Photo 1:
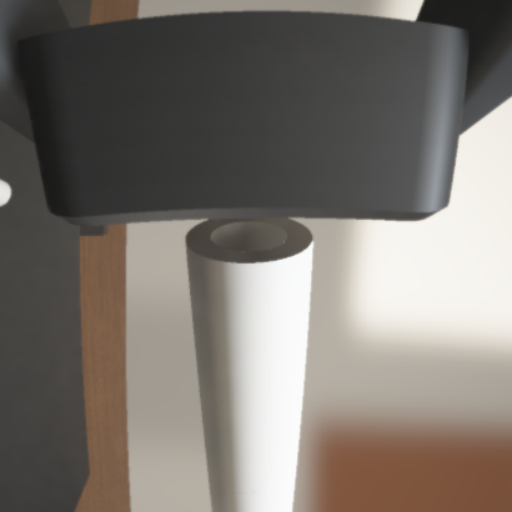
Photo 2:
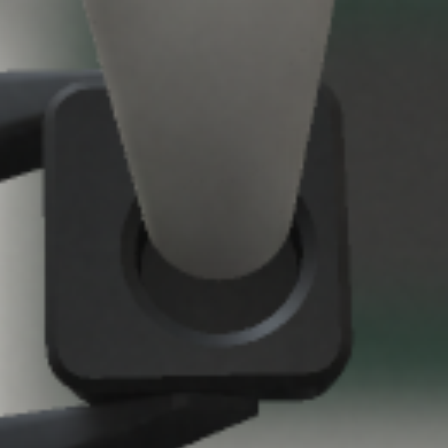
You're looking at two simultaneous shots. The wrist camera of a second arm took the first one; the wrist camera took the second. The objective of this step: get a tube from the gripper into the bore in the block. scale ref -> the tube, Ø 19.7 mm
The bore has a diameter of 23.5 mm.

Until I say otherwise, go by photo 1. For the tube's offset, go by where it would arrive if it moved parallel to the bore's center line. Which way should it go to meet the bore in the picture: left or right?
Left

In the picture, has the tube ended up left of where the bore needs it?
No

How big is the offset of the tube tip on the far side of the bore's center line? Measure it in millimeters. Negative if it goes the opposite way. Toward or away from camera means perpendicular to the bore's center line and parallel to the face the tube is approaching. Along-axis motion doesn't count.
-0.1
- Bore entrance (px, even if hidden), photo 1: (225, 162)
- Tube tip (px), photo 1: (248, 235)
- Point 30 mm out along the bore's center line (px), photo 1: (232, 331)
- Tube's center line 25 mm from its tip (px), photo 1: (250, 362)
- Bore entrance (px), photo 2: (218, 248)
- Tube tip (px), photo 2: (218, 206)
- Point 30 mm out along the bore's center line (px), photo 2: (218, 197)
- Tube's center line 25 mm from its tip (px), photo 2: (216, 155)
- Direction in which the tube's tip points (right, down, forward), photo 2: [0.07, 0.01, 1.00]
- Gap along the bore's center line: 11.9 mm
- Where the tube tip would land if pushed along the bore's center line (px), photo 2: (218, 226)
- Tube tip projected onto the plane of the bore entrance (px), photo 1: (247, 161)
